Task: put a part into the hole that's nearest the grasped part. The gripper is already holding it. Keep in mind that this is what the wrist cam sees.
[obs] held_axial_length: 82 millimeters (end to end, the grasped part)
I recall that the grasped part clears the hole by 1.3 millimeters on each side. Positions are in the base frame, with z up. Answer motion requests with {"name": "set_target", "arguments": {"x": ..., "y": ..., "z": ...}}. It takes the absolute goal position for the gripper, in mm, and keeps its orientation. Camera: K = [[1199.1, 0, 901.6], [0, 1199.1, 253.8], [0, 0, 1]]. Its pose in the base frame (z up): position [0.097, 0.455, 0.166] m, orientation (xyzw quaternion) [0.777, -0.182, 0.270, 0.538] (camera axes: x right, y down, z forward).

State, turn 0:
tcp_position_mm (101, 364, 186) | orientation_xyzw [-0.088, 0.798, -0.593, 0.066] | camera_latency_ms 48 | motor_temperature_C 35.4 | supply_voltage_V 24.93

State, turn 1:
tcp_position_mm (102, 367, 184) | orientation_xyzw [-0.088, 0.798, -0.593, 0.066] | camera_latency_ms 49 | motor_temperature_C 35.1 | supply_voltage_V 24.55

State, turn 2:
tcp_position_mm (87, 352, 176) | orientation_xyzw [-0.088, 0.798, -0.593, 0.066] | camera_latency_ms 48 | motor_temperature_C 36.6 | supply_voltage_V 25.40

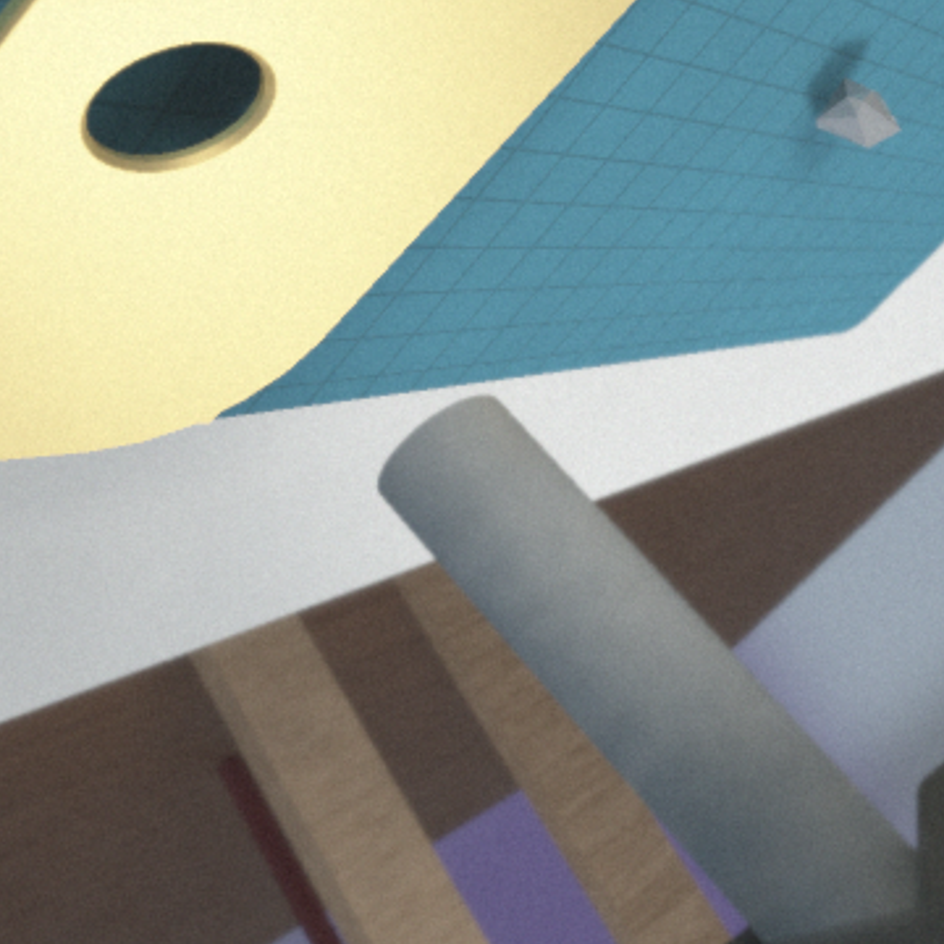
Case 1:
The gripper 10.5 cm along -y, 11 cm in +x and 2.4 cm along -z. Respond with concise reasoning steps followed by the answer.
Now at (87, 352, 176)
Move by (110, -105, -24)
x: 87 + 110 = 197
y: 352 - 105 = 247
z: 176 - 24 = 152
Answer: {"name": "set_target", "arguments": {"x": 197, "y": 247, "z": 152}}
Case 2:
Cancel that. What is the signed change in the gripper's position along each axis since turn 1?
(-15, -15, -8)
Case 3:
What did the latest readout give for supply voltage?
25.40 V
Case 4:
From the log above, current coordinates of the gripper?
(87, 352, 176)
